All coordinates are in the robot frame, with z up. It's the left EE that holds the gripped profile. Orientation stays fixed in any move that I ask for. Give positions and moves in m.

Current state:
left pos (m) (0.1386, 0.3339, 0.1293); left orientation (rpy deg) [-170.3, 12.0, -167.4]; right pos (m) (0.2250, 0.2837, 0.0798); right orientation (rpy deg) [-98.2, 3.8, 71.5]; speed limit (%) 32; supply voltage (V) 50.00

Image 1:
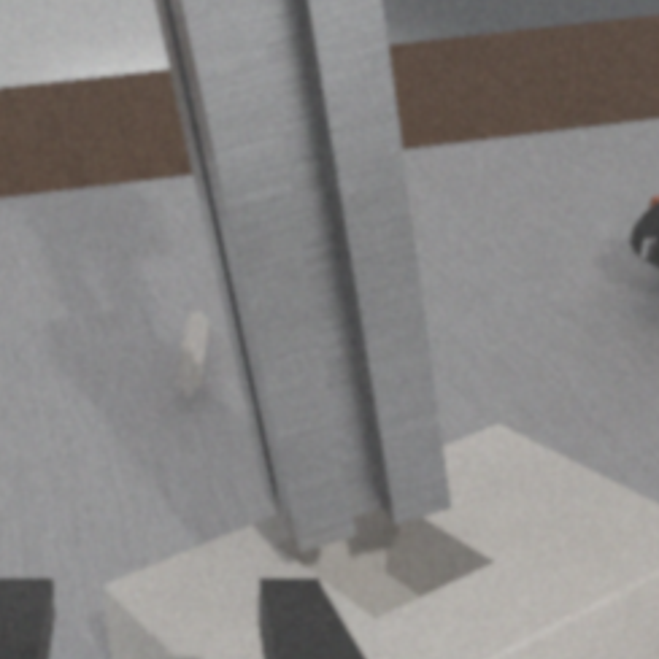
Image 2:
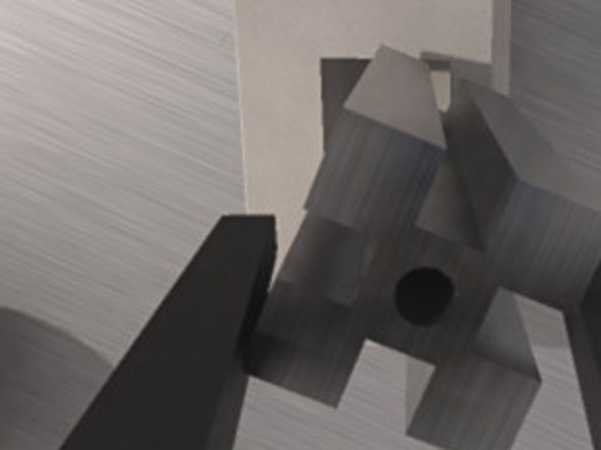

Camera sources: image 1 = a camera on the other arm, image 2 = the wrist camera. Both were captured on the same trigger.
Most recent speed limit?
32%
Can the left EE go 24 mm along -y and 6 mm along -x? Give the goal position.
(0.1326, 0.3099, 0.1293)
